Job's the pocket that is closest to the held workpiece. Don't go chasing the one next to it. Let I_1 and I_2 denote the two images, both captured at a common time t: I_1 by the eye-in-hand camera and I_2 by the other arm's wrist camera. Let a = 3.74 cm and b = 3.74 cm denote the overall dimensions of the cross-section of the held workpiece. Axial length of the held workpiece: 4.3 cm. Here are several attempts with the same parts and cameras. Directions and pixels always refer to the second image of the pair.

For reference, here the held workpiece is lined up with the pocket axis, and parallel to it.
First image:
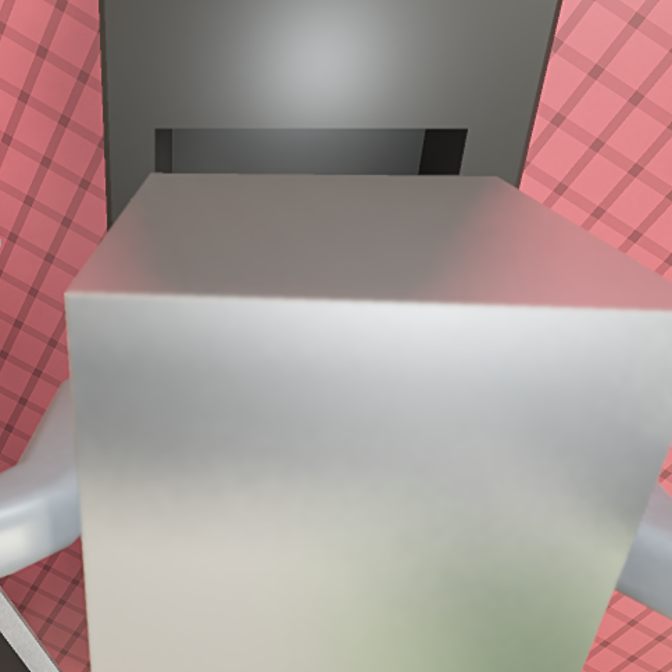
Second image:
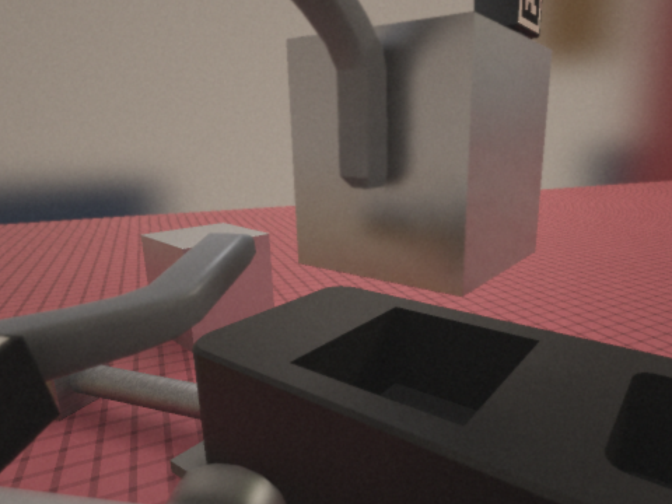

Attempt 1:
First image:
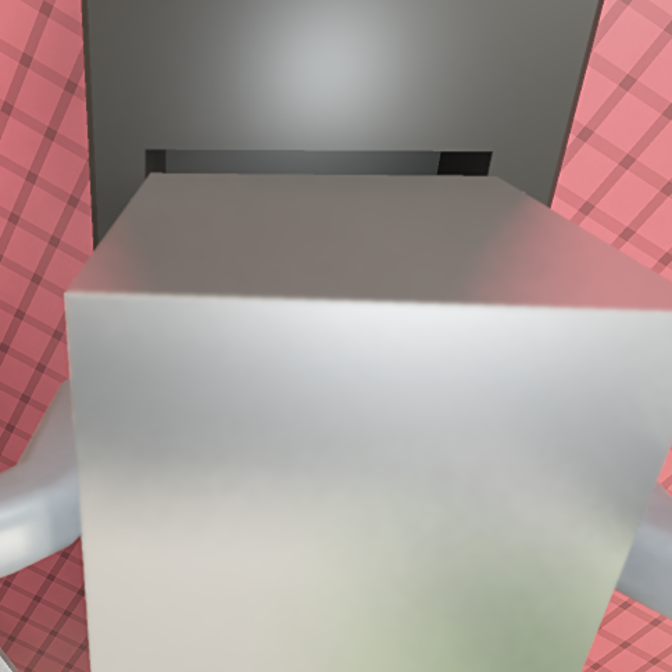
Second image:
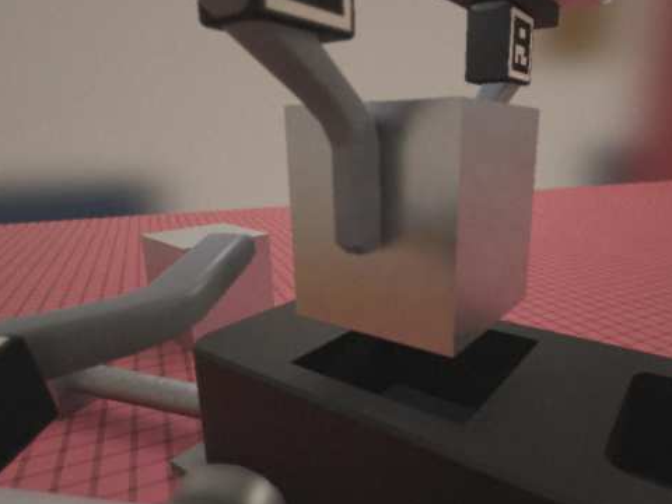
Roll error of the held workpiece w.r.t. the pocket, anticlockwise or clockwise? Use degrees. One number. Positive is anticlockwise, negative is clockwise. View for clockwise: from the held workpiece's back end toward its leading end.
0

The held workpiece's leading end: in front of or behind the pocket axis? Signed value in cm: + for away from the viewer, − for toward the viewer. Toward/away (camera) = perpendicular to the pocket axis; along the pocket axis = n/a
0.1

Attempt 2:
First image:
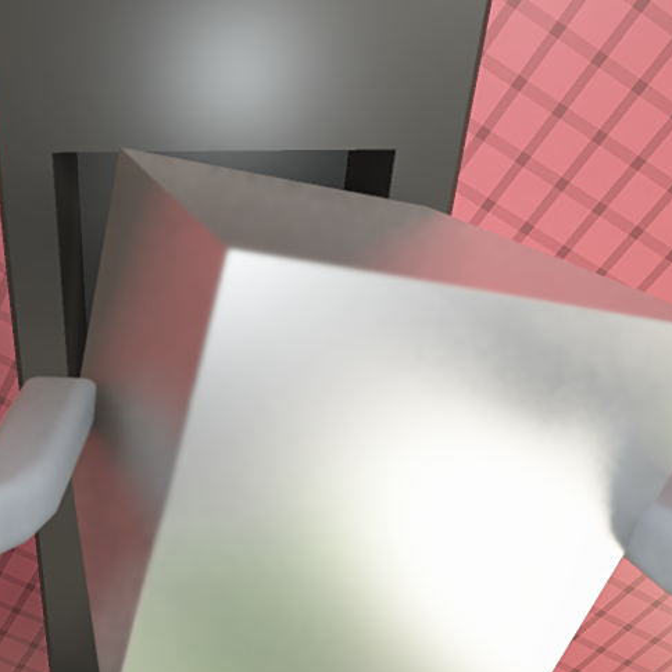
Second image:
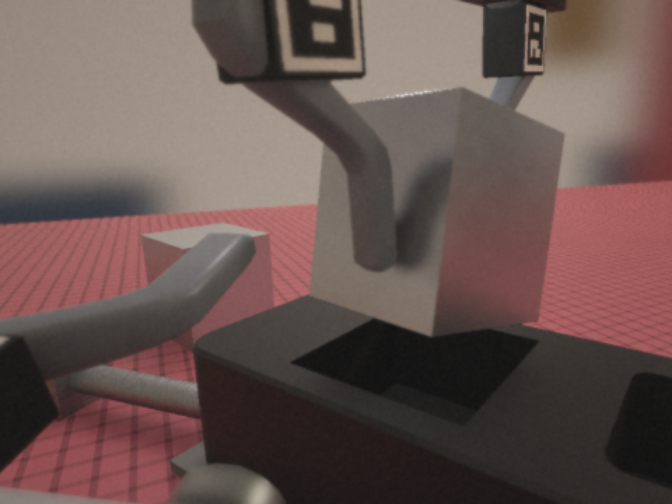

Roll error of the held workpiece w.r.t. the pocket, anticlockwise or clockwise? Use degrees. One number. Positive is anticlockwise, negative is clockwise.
-12

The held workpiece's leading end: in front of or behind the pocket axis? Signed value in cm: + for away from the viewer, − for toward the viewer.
0.2

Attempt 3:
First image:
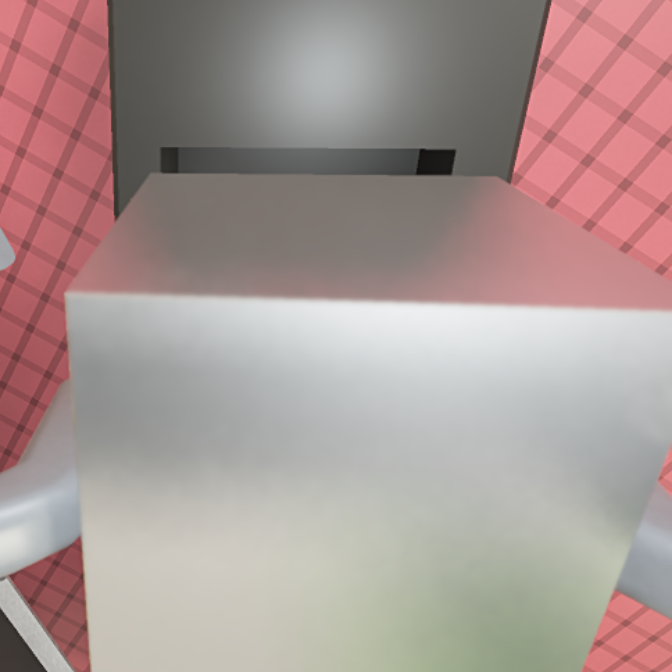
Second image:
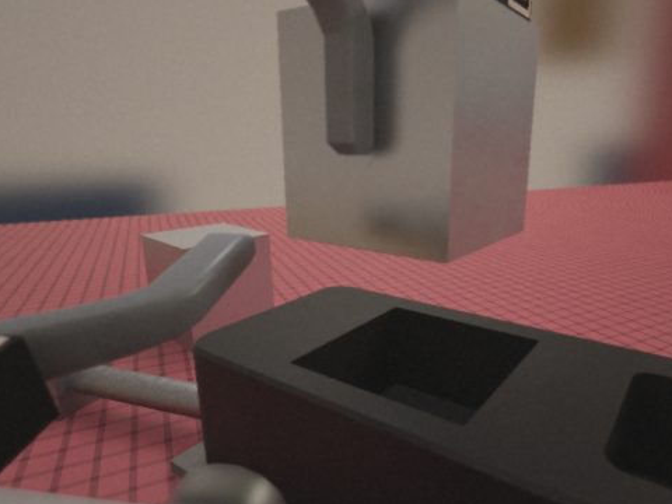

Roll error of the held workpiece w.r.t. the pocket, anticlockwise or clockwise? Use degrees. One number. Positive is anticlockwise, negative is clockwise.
0

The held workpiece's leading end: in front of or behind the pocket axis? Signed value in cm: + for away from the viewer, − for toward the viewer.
0.2
